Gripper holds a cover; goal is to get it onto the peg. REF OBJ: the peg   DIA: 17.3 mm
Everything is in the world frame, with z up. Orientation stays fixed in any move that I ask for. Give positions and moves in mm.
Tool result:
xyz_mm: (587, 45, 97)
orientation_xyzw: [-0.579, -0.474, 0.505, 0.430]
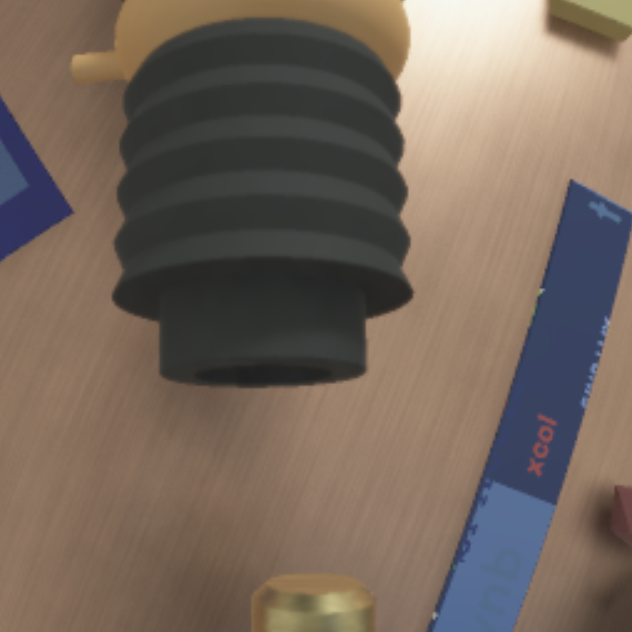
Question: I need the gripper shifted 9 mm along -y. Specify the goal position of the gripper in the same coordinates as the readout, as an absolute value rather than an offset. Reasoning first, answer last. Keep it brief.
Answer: Now at (587, 45, 97)
Move by (0, -9, 0)
x: 587 + 0 = 587
y: 45 - 9 = 36
z: 97 + 0 = 97
Answer: (587, 36, 97)
